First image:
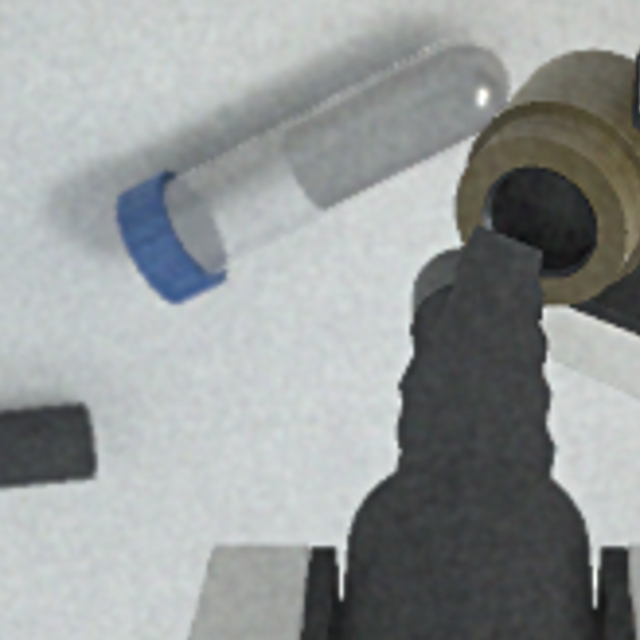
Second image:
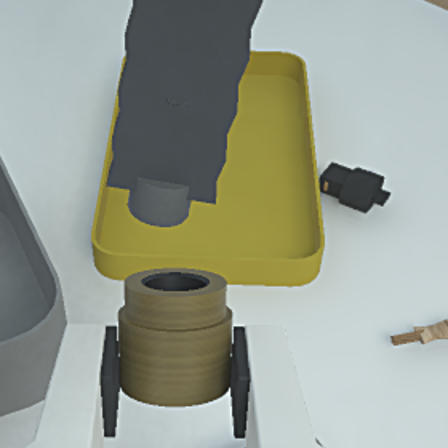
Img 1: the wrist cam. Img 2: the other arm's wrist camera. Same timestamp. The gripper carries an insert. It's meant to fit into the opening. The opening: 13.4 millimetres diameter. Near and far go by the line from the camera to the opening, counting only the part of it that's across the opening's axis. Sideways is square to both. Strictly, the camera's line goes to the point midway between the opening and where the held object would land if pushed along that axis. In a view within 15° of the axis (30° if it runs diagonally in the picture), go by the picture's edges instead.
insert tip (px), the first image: (468, 294)
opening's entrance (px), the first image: (539, 224)
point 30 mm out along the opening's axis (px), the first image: (447, 343)
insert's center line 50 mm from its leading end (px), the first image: (468, 548)
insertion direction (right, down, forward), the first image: [0.34, -0.59, 0.73]
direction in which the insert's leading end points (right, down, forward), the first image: [-0.03, -0.62, 0.78]
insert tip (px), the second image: (157, 211)
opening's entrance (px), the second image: (175, 281)
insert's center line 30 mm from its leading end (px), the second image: (182, 71)
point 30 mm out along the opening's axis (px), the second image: (176, 137)
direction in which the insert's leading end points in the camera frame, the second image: [-0.17, 0.75, 0.64]
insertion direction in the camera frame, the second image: [-0.01, 0.93, 0.36]
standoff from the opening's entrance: 14.8 mm
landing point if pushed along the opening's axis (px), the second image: (158, 278)
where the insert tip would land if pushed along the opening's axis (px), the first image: (512, 238)

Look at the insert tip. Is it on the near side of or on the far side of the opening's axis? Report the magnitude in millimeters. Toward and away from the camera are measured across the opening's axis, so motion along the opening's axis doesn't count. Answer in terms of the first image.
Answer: far side, 4.1 mm

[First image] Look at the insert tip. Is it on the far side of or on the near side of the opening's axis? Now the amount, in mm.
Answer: far side, 4.1 mm

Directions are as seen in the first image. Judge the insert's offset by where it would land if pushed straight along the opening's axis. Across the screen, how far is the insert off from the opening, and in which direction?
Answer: 1.5 mm to the left

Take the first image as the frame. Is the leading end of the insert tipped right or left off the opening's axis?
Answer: left

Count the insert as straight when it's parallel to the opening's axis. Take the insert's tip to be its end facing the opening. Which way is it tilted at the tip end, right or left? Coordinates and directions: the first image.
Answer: left

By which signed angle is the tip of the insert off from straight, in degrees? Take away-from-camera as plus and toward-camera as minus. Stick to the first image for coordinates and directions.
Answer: +13°

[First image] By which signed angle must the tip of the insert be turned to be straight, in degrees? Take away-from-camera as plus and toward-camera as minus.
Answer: -13°

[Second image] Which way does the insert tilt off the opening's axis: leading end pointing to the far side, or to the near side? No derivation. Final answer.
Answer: far side

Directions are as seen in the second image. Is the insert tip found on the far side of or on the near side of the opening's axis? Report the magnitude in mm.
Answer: far side, 2.1 mm
